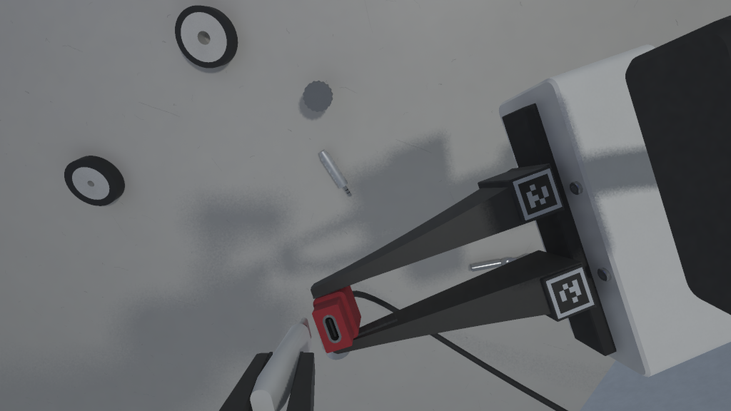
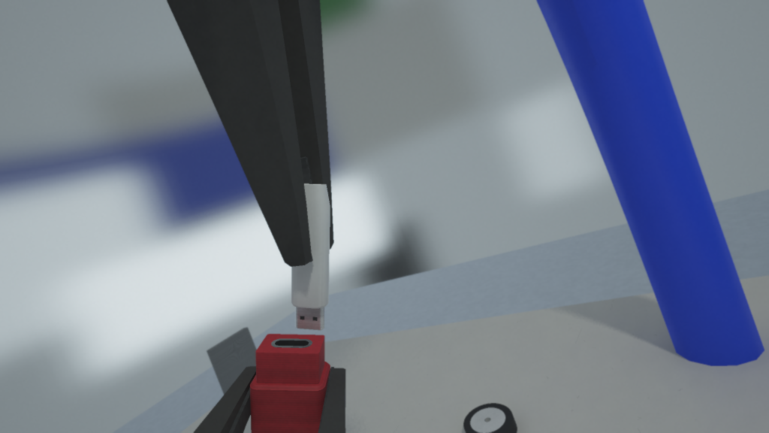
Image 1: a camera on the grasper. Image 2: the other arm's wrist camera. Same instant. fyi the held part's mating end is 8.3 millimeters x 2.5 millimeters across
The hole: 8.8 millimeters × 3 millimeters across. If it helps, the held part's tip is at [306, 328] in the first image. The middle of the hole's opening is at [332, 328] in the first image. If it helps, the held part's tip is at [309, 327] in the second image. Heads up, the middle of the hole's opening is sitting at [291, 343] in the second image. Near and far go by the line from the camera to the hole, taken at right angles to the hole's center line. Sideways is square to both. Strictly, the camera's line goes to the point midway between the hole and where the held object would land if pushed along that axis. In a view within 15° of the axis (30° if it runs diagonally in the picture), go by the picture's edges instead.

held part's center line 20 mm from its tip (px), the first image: [289, 359]
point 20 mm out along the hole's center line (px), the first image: [321, 359]
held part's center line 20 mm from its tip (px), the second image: [310, 258]
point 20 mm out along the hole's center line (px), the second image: [291, 268]
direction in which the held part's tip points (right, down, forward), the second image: [-0.03, 0.99, 0.10]
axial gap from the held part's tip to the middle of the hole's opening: 0.2 mm
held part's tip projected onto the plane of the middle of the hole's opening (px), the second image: [309, 328]
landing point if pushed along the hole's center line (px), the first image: [306, 328]
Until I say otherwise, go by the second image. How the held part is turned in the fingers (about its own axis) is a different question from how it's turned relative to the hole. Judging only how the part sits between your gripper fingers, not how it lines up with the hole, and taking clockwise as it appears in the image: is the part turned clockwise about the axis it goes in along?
No
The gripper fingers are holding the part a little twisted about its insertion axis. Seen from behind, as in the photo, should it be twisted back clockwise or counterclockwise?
Clockwise
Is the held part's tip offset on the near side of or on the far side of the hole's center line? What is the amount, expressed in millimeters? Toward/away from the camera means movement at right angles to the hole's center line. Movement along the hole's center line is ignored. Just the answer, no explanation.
far side, 7.7 mm
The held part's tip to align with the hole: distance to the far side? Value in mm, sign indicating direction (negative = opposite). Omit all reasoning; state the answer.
-7.7
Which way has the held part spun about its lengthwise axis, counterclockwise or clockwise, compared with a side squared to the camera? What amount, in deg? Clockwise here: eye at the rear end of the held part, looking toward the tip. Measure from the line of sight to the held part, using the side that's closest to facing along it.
clockwise, 17.9 degrees
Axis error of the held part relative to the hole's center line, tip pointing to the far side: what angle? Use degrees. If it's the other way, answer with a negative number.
-1.2
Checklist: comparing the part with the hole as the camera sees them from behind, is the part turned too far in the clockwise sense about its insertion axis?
Yes
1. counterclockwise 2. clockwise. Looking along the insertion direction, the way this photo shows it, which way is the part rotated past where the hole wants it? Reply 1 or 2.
2
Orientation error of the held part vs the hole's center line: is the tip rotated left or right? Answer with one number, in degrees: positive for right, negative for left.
-0.7
